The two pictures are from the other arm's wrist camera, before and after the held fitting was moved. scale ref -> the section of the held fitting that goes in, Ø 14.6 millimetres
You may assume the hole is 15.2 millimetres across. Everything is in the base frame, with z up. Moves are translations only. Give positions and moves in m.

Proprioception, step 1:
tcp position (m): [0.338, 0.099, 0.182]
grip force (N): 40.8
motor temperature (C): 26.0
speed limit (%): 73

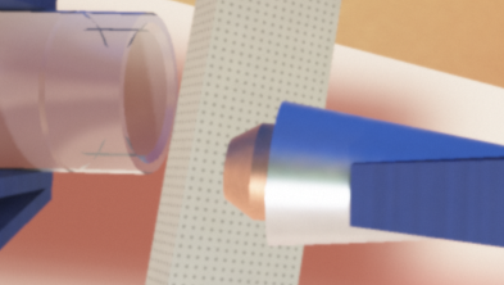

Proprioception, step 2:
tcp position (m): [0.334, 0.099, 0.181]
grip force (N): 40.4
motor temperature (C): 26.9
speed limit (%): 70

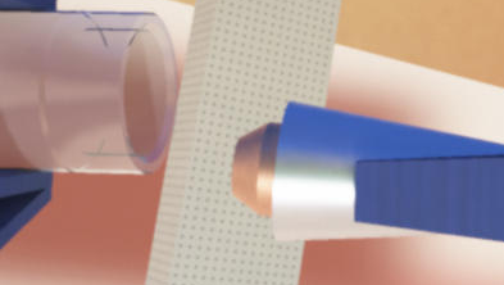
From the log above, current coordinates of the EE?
[0.334, 0.099, 0.181]

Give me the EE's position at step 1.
[0.338, 0.099, 0.182]

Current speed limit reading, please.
70%

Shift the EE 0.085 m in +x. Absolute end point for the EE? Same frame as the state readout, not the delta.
[0.419, 0.099, 0.181]
